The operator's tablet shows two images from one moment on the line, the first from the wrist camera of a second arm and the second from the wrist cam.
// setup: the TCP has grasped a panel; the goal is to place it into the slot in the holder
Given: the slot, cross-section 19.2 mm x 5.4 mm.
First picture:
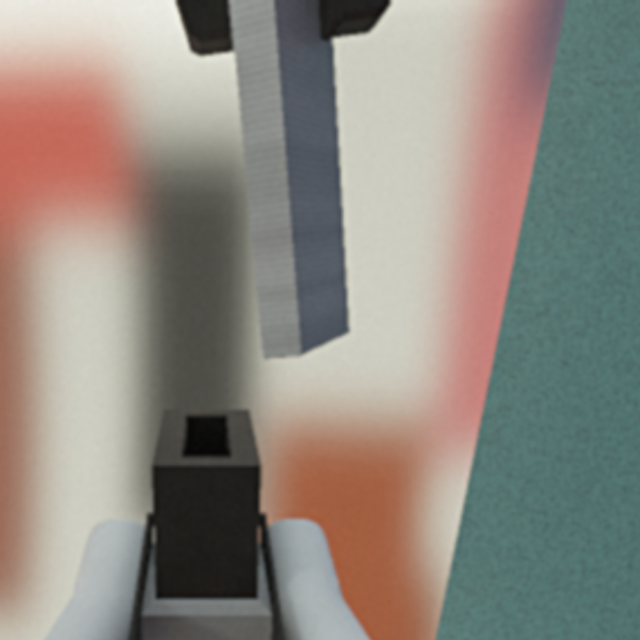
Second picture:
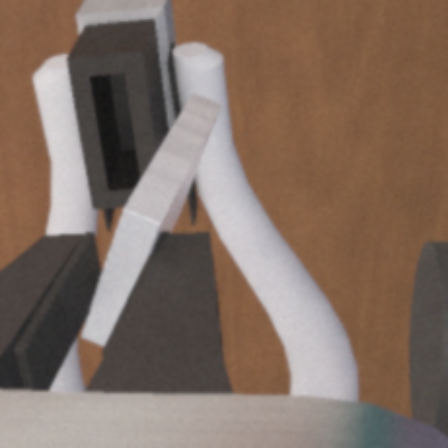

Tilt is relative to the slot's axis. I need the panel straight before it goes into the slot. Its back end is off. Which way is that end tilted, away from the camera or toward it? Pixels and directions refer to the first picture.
Away from the camera.
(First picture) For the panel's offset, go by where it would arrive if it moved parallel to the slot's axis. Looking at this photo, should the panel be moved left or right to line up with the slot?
It should be moved left.
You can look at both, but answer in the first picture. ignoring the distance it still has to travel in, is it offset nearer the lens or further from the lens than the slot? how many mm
further from the lens, 1.4 mm
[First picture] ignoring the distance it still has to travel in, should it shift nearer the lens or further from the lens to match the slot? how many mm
nearer the lens, 1.4 mm
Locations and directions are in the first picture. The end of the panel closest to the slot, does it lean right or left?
It leans right.
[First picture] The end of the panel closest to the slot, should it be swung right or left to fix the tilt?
It should be swung left.
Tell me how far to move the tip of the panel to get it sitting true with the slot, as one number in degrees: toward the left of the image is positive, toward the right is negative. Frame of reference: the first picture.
7°
